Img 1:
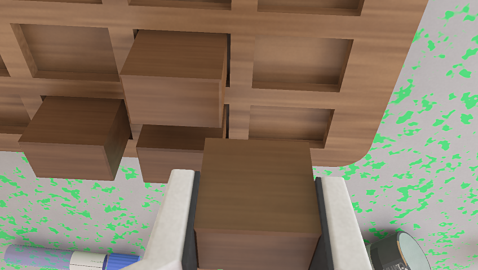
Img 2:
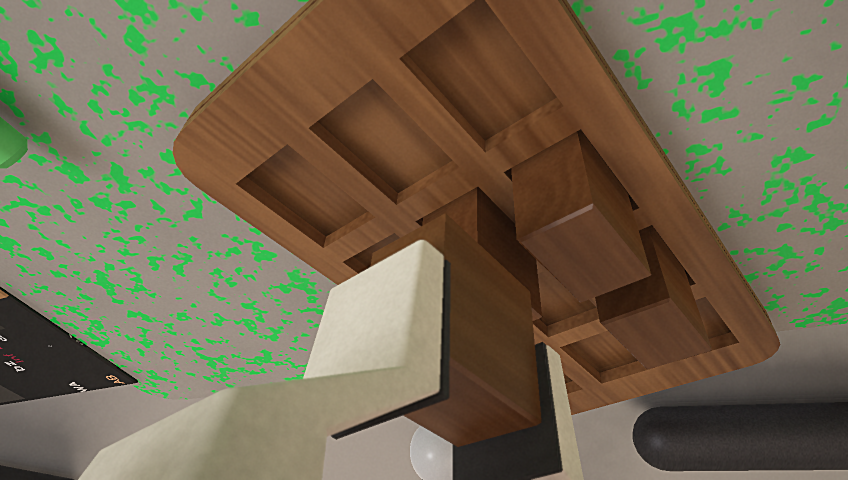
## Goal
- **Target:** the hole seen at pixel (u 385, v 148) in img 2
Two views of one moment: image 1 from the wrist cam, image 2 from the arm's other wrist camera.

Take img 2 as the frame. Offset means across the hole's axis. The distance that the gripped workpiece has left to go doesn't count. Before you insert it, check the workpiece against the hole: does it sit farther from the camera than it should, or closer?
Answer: Farther

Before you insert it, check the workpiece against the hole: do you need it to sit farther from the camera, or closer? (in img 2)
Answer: Closer

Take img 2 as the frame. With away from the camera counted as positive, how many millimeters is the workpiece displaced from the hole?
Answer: 2.1 mm

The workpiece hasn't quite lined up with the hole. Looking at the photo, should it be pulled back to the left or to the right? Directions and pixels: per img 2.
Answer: It should be pulled back to the left.

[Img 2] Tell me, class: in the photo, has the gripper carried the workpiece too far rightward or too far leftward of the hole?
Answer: It has carried it too far rightward.
